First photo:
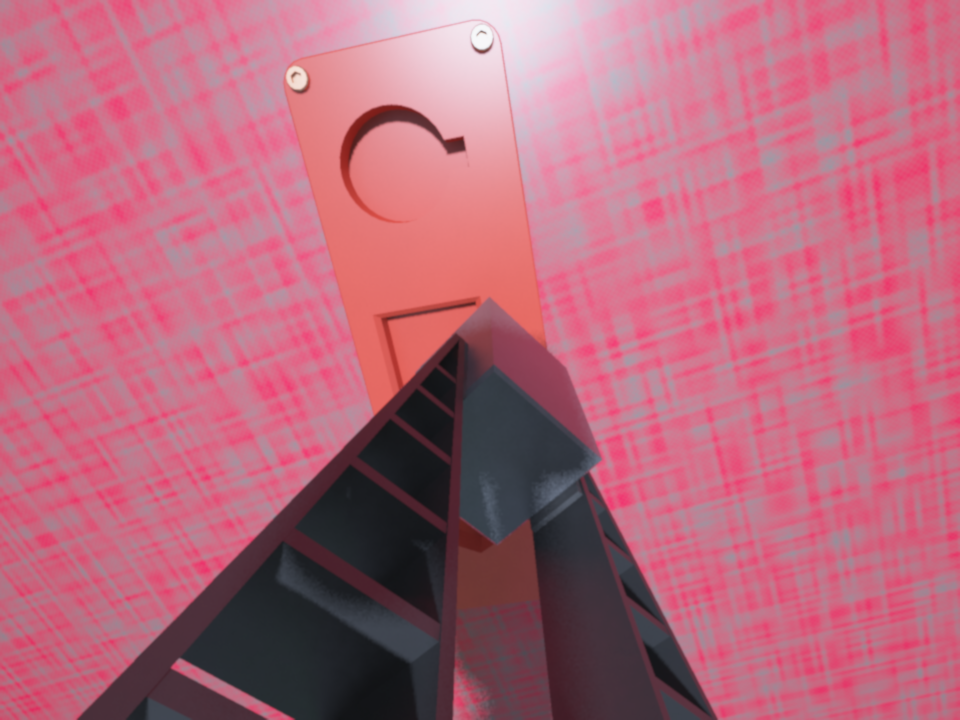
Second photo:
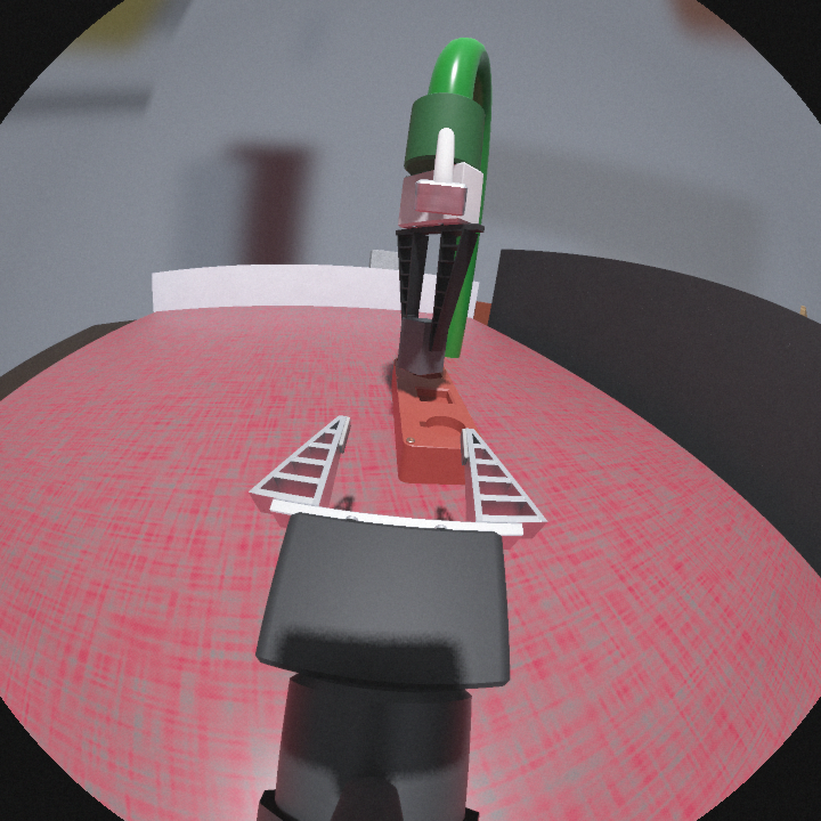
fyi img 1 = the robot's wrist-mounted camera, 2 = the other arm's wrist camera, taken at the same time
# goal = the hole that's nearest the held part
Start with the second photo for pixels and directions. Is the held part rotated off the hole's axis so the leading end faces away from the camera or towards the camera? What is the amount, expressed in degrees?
towards, 4°

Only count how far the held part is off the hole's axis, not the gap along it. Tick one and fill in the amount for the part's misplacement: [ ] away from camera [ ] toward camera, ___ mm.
Toward camera, 5 mm

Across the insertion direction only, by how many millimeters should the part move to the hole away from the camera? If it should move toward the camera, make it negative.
+5 mm

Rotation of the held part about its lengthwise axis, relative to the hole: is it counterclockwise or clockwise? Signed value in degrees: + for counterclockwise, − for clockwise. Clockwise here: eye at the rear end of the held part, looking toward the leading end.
36

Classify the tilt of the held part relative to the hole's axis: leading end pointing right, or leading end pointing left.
right
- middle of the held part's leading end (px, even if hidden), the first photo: (490, 368)
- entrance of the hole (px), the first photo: (437, 357)
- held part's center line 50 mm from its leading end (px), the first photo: (495, 463)
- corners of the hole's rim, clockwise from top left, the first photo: (379, 319), (475, 302), (492, 393), (402, 407)
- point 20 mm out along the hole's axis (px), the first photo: (430, 376)
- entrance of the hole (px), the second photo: (434, 394)
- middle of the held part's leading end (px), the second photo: (419, 370)
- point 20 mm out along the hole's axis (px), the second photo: (438, 376)
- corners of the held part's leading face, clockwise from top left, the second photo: (398, 367), (420, 365), (441, 372), (418, 375)
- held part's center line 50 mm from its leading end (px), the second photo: (425, 320)
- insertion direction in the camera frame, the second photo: [-0.13, 0.89, 0.44]
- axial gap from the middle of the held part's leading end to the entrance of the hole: 26 mm
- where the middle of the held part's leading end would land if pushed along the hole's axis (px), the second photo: (416, 393)
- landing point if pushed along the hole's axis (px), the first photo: (491, 344)

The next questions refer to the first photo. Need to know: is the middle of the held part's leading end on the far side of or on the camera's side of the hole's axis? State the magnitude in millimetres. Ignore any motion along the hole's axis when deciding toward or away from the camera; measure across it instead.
camera's side, 9 mm

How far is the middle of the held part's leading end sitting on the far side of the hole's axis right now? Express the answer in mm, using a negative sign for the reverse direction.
-9

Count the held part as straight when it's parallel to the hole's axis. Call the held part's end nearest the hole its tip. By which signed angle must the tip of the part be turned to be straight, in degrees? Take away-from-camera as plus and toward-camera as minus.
+4°

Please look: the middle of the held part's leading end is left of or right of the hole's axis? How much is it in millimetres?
right, 18 mm

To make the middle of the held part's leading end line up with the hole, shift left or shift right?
left
